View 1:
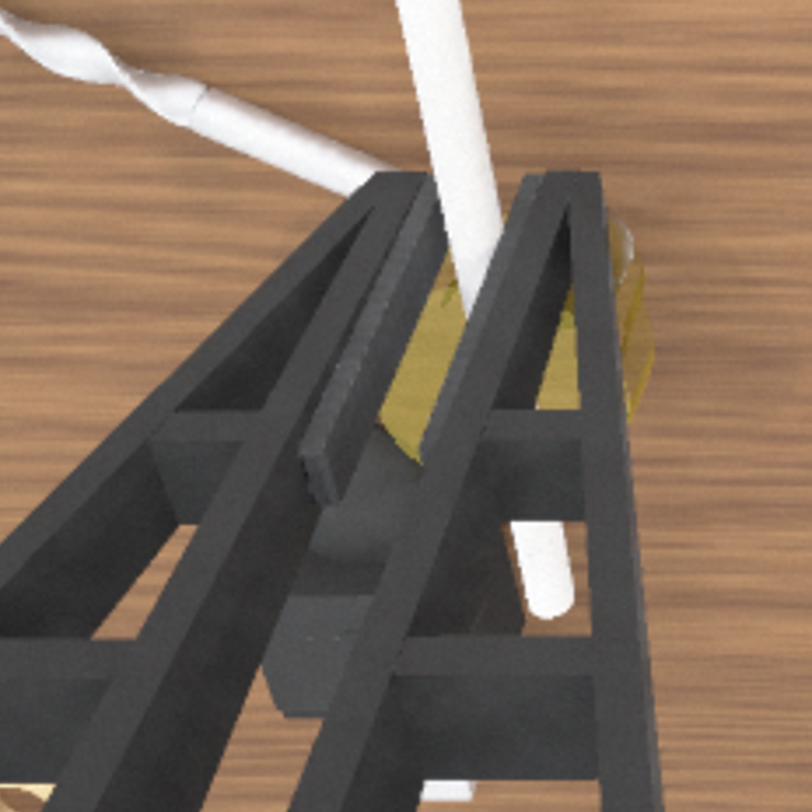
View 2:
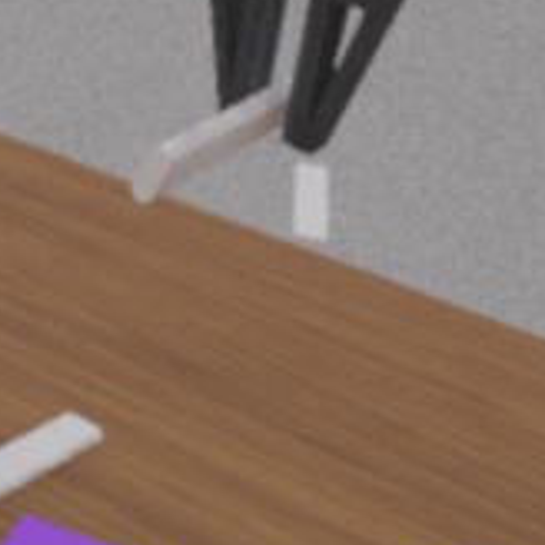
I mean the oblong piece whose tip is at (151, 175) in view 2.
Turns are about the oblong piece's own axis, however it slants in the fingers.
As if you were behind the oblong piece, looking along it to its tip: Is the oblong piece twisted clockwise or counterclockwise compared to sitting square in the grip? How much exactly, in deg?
19° counterclockwise
